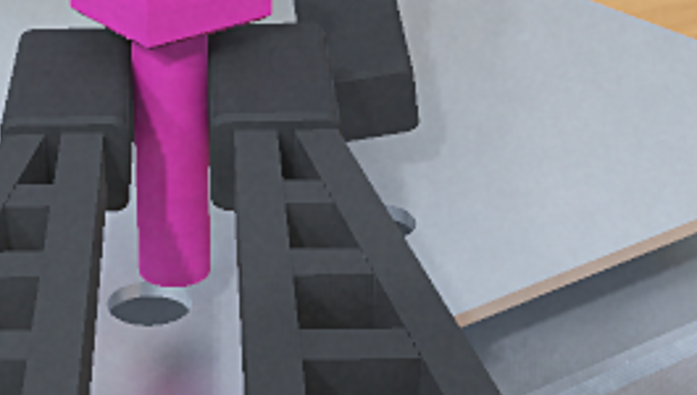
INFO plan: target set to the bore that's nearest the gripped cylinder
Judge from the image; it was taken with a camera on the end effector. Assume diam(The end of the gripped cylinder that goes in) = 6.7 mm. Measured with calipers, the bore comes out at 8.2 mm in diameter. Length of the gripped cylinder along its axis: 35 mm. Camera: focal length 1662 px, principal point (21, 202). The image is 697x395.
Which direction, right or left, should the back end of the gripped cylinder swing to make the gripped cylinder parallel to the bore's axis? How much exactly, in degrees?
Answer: 0.0°
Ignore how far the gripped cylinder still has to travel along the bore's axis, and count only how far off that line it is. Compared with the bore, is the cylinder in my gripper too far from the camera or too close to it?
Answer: It's too close to the camera.
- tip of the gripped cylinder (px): (174, 269)
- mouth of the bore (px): (149, 303)
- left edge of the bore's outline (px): (106, 304)
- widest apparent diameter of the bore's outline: 85 px
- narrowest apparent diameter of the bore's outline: 44 px
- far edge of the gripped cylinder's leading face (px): (173, 253)
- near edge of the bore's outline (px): (149, 325)
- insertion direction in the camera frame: [0.06, 0.88, 0.46]
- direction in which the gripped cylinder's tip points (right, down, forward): [0.06, 0.89, 0.44]
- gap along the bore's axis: 0.5 cm
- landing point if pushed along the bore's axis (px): (175, 318)
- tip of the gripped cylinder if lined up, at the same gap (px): (147, 255)
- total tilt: 1.2°
